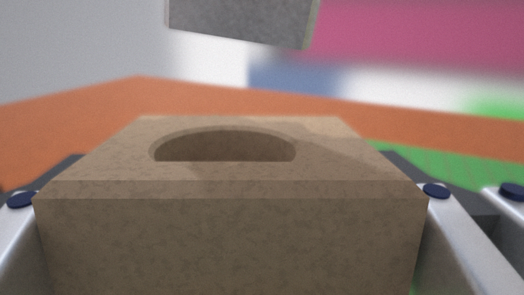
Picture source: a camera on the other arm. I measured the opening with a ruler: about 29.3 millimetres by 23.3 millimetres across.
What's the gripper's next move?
Tilt the held piece's back end 7.3° left and 11.6° to the far side, pivoting on its leading end. Move the held piece 2.8 mm left and 1.9 mm to the near side. Then guide it straight in.
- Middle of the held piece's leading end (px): (238, 31)
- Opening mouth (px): (226, 144)
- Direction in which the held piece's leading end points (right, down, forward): [-0.15, 0.85, 0.50]
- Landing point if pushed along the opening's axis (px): (239, 141)
